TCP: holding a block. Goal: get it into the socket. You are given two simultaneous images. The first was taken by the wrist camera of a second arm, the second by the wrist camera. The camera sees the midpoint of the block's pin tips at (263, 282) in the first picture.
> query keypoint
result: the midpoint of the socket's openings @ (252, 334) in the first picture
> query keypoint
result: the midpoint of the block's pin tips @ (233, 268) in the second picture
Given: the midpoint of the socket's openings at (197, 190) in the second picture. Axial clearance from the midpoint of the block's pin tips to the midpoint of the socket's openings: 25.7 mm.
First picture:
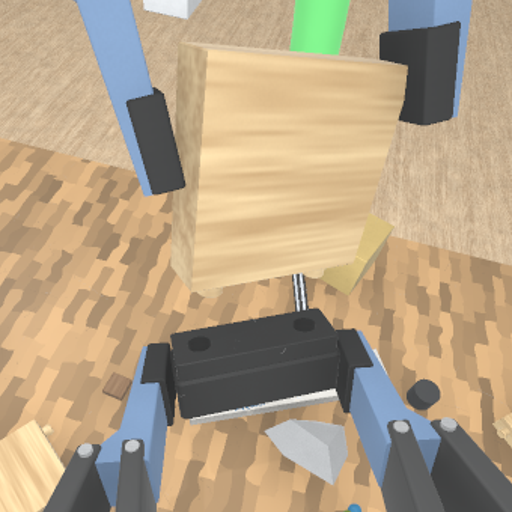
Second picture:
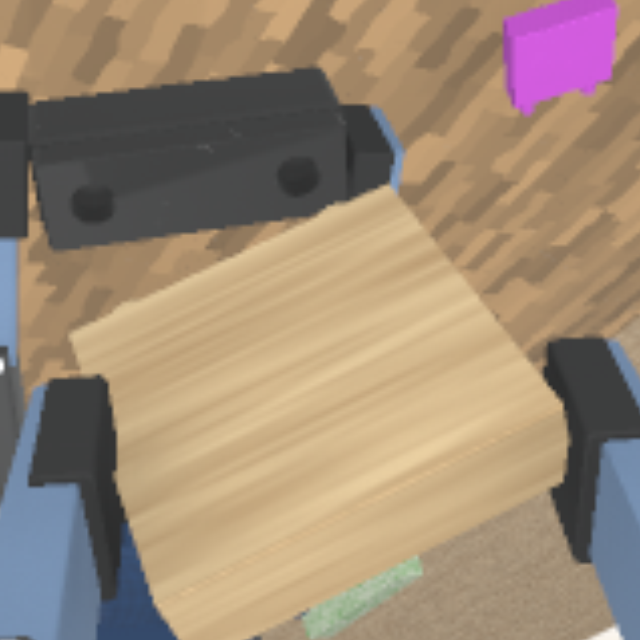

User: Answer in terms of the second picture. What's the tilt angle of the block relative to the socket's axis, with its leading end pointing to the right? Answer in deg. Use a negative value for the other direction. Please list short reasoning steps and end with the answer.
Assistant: Leading end at (233, 268)
50 mm back along its center line: (323, 439)
If it were straight, that would be at (275, 437)
The difference has a component of 46.7 px to the right
At about 6.12 px/mm, that's 46.7 / 6.12 = 7.6 mm
Its back end leans asin(7.6 / 50) = 9° that way, so its leading end points to the left
Answer: -9

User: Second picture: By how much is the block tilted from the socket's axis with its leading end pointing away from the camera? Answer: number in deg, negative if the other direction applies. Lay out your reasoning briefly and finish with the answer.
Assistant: Leading end at (233, 268)
50 mm back along its center line: (323, 439)
If it were straight, that would be at (275, 437)
The difference has a component of 17.0 px further from the camera
At about 4.5 px/mm, that's 17.0 / 4.5 = 3.8 mm
Its back end leans asin(3.8 / 50) = 4° that way, so its leading end points nearer to the camera
Answer: -4

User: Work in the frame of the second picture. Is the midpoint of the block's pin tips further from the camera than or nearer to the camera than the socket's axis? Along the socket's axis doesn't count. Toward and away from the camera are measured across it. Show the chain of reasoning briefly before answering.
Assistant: The second picture: leading end at (233, 268), socket at (197, 190)
The first picture: leading end at (263, 282), socket at (252, 334)
Let g be the gap along the axis, d the offset away from the second picture's camera, and s the offset to the right in the second picture
s ≈ 3.4 mm
In the second picture it looks 16.6 mm out along the axis: 0.5 g + 0.86 d - 0.01 s = 16.6
In the first picture it looks 18.9 mm out along the axis: 0.8 g - 0.56 d + 0.21 s = 18.9
Solving: g = 25.8 mm, d = 4.4 mm
Answer: further

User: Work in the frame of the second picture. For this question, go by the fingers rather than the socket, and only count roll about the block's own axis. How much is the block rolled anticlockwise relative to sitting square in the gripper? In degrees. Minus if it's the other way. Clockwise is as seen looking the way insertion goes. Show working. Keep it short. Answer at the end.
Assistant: Across its leading end, its midline runs from (111, 325) to (352, 212)
Square in the fingers, that would run from (102, 301) to (356, 236)
So it's rolled about 14° anticlockwise
Answer: 14

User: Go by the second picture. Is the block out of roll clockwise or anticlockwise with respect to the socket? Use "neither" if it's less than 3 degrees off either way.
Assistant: anticlockwise

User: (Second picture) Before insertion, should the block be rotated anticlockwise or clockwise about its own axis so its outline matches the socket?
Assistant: clockwise
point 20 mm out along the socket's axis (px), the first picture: (251, 292)
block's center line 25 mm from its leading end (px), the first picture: (274, 218)
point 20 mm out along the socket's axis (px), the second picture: (208, 239)
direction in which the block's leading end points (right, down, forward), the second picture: [-0.33, -0.57, 0.76]
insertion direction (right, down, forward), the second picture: [-0.17, -0.55, 0.82]
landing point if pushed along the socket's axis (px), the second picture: (216, 203)
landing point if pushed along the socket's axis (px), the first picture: (264, 338)
